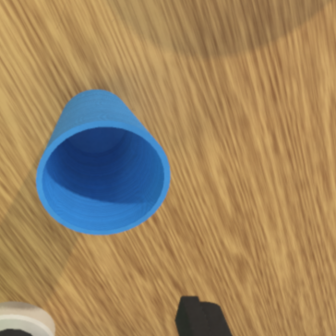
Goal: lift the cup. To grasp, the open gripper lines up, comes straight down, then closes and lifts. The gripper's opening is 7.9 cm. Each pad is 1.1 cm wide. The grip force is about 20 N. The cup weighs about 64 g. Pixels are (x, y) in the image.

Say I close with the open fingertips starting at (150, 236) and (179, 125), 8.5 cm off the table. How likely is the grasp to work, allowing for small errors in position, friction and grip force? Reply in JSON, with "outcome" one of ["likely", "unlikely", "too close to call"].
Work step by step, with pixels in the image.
Way in: clear.
The fingers overlap it by 0.4 cm from their tips.
They meet a corner or a slope.
That's too steep for friction to hold.
Answer: {"outcome": "unlikely"}
